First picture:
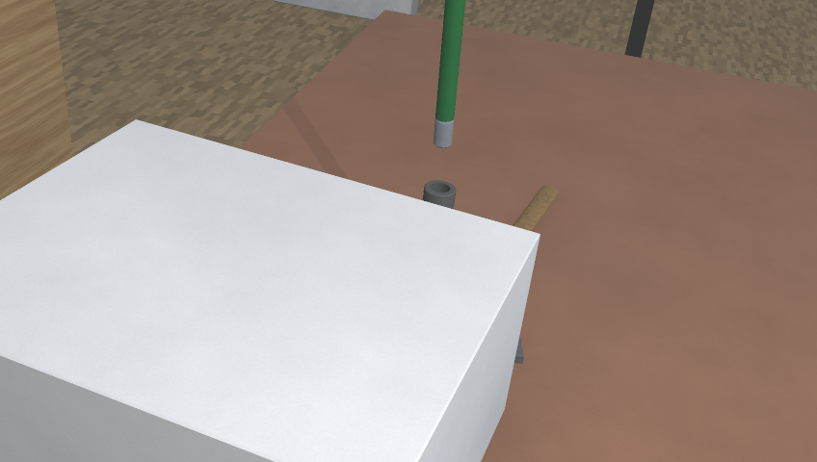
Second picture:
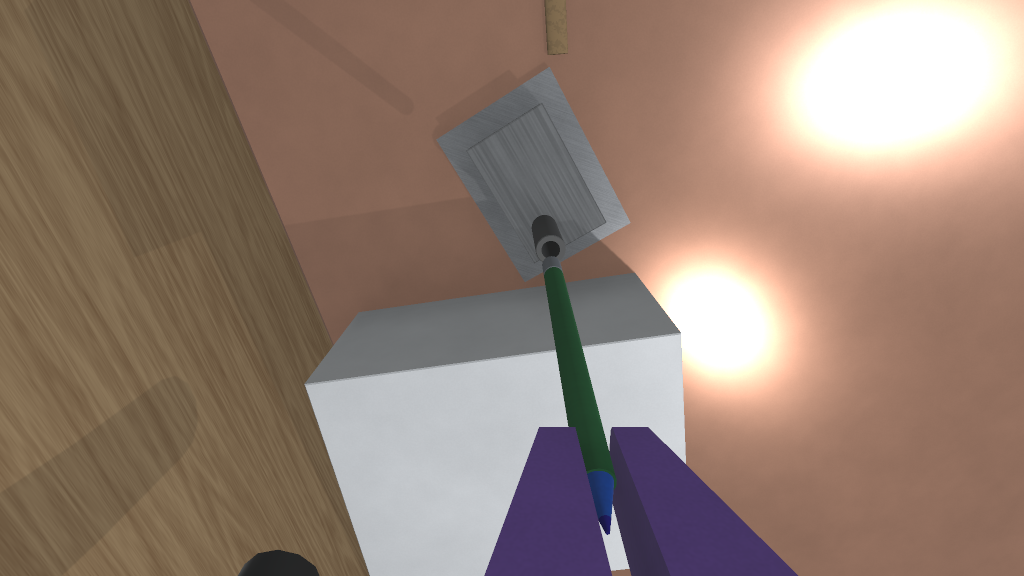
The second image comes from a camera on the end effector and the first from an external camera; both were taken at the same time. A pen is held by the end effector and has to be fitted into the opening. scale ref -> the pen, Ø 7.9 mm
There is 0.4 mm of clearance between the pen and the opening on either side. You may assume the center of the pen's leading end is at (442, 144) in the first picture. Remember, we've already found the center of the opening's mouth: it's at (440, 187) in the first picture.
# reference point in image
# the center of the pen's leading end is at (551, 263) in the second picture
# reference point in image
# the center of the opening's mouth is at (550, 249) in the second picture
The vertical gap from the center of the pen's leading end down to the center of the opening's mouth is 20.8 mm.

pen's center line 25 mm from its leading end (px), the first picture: (447, 92)
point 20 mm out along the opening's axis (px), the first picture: (445, 147)
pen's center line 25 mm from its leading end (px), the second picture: (556, 287)
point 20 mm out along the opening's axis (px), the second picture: (554, 262)
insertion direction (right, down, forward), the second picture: [0.00, -0.34, 0.94]
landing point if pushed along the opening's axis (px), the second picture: (547, 250)
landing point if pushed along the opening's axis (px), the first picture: (436, 187)
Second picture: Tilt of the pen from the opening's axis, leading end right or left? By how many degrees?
right, 1 deg
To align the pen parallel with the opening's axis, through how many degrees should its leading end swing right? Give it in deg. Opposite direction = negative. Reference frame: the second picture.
-1
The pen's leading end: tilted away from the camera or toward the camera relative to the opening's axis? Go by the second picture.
toward
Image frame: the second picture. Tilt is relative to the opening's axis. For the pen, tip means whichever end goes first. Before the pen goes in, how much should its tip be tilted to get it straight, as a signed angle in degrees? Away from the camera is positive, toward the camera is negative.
+4°
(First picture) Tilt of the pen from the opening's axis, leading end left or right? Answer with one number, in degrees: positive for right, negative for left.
2
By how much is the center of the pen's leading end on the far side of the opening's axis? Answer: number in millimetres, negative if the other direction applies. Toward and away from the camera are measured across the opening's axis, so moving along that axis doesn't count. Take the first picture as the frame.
0.1
